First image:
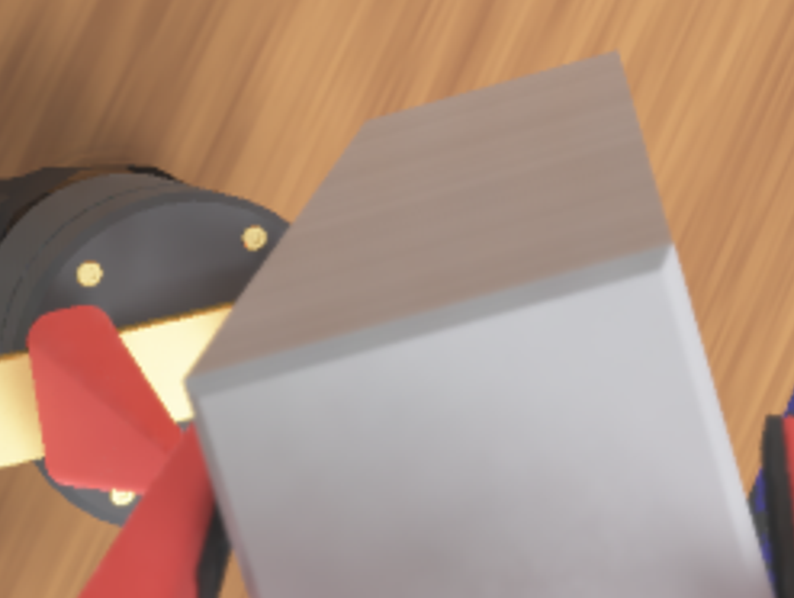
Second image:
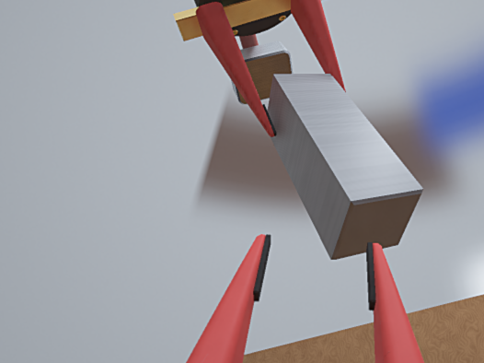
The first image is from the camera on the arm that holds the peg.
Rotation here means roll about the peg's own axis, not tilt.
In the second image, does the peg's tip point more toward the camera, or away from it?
Toward
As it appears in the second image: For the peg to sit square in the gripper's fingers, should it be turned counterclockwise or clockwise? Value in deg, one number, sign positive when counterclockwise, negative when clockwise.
20
